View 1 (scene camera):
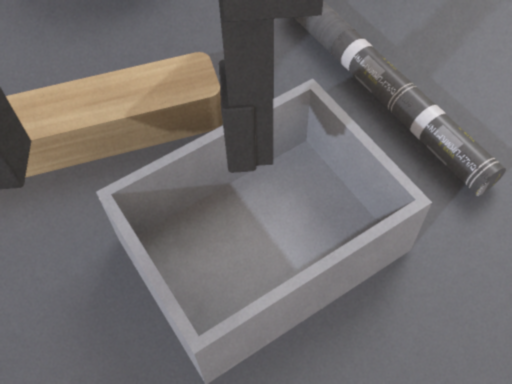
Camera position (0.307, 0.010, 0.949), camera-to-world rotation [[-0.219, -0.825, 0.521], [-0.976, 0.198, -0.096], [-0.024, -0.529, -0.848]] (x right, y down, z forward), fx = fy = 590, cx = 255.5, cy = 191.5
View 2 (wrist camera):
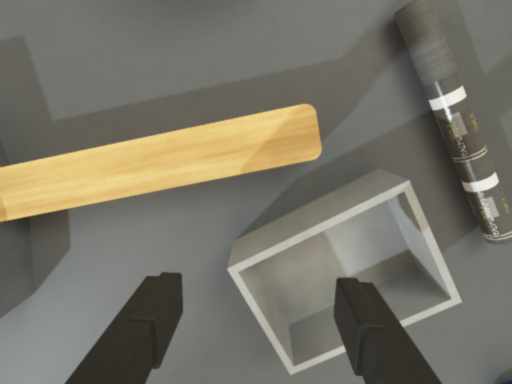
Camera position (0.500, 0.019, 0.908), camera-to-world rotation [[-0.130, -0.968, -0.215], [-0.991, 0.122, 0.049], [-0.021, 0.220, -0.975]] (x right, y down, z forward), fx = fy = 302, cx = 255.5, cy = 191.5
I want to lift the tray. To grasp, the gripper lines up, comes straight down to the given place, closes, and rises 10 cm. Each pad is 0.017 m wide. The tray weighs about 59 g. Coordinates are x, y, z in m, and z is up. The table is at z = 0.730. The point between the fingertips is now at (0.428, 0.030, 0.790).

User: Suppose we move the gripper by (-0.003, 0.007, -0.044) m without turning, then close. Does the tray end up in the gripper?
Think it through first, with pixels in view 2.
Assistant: Open fingertips: (192, 258) and (305, 261)
Their height above the table: 0.016 m
Way in: clear.
The fingers overlap it by 0.022 m from their tips.
Width at the pads: 0.014 m
Once gripped, the pads press on it about 15° from head-on.
Weight: about 59 g
Center of mass: (334, 264), 0.054 m horizontally from the middle of where it's gripped
The pads can hold that.
Answer: Yes.
